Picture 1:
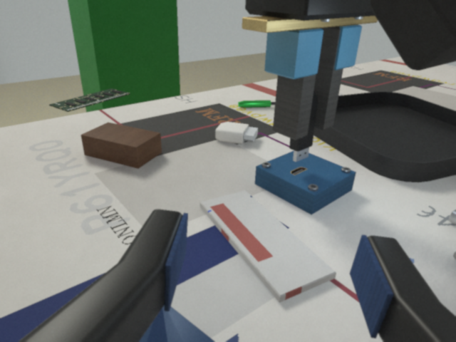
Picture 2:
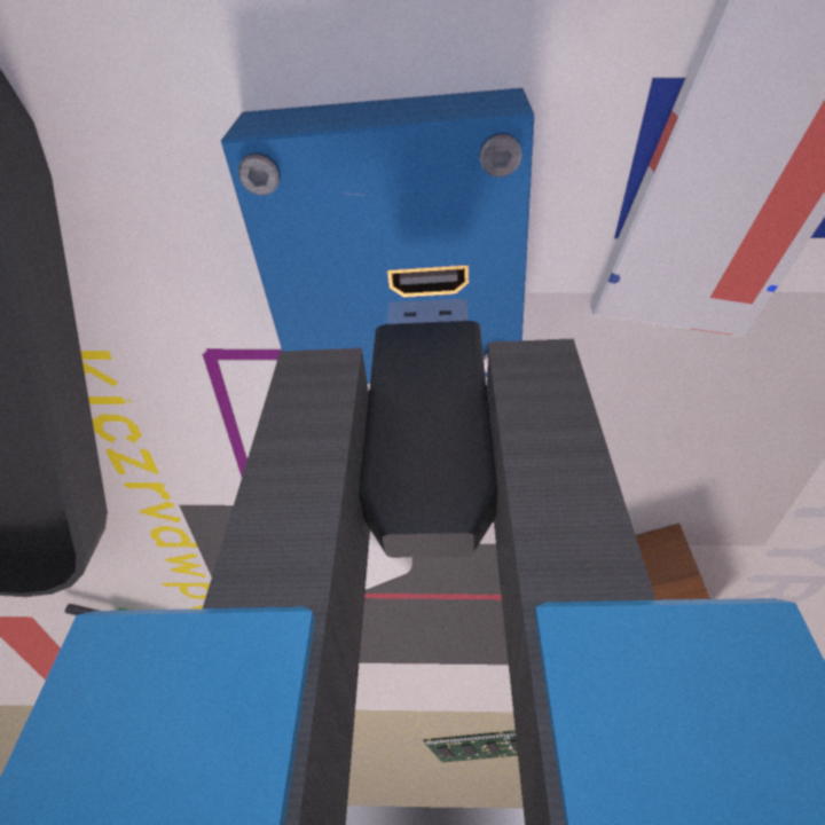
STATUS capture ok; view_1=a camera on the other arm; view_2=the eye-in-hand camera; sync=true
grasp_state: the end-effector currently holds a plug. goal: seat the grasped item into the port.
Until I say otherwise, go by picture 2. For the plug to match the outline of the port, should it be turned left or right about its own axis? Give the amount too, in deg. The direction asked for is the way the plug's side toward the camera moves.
1° left
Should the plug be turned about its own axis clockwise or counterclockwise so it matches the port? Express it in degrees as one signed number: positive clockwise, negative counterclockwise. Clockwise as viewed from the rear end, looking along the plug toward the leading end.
-1
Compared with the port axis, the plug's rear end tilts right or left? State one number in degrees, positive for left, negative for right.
0
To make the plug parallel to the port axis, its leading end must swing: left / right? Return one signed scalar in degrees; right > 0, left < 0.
0
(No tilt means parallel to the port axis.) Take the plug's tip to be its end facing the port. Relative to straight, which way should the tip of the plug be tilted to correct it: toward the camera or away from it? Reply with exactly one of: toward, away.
away
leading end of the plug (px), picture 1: (299, 158)
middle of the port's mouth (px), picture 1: (298, 170)
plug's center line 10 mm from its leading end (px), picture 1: (301, 146)
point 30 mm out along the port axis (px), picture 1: (303, 133)
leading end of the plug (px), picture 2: (428, 309)
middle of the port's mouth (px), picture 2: (428, 281)
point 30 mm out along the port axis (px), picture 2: (429, 379)
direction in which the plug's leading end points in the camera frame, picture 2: [0.02, -0.71, 0.70]
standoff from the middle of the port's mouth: 9.9 mm
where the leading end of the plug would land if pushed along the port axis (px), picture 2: (428, 281)
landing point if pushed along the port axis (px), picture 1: (298, 170)
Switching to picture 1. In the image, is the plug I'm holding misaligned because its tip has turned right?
Yes
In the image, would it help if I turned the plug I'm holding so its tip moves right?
No
